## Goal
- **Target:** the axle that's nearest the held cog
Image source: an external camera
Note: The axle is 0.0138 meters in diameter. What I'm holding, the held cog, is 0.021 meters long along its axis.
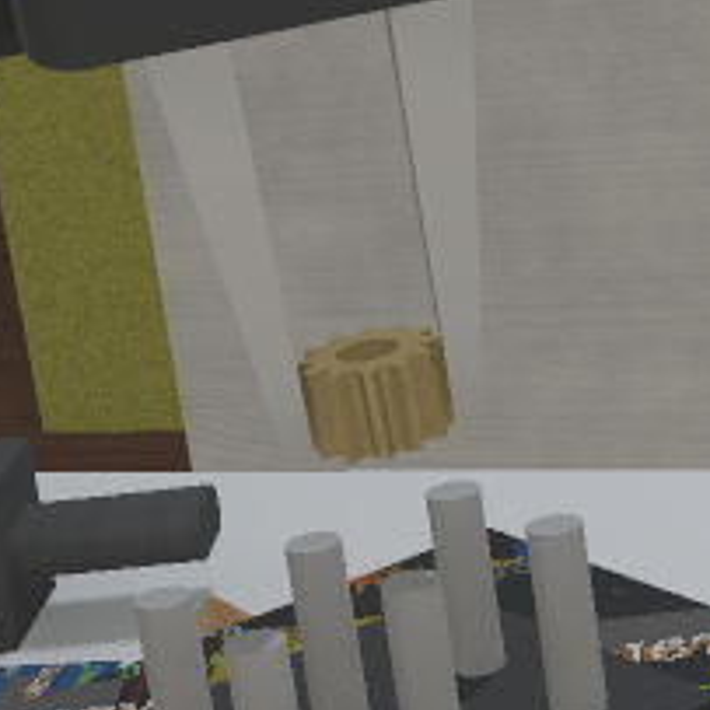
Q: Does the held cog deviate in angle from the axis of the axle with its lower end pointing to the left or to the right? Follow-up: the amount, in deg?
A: 2 degrees right
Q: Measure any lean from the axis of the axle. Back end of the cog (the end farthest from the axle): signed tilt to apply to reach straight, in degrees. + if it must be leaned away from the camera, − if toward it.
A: 2°
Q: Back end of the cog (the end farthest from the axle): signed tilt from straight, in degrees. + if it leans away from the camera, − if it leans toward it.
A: -2°
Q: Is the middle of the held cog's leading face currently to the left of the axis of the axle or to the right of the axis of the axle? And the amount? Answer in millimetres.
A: 0.7 mm left
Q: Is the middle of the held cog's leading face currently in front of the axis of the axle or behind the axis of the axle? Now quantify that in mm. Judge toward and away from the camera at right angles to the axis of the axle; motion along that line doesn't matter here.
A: 14.0 mm behind
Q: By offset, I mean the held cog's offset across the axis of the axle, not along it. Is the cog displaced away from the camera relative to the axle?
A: Yes
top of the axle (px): (409, 580)
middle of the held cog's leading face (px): (384, 434)
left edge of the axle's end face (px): (379, 585)
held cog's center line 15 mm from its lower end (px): (371, 373)
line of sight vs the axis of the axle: 69 degrees
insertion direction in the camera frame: [0.14, 0.96, 0.25]
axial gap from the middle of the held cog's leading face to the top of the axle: 30.7 mm
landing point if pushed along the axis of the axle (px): (403, 559)
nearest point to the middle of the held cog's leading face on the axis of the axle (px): (390, 452)
